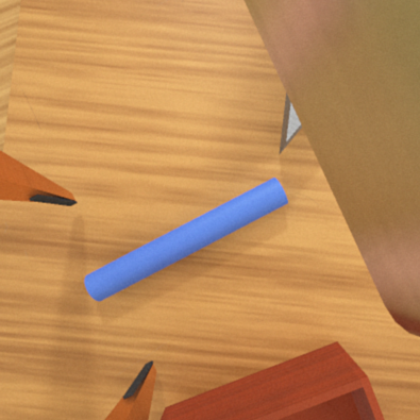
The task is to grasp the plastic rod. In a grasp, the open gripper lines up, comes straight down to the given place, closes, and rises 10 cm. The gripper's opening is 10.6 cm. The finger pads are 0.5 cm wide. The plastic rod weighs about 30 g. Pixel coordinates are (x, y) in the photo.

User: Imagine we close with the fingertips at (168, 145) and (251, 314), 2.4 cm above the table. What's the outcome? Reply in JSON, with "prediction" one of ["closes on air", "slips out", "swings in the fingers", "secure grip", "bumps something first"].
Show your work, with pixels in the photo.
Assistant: Way in: clear.
Between the pads: nothing. They close 0.6 cm short of it.
Answer: {"prediction": "closes on air"}
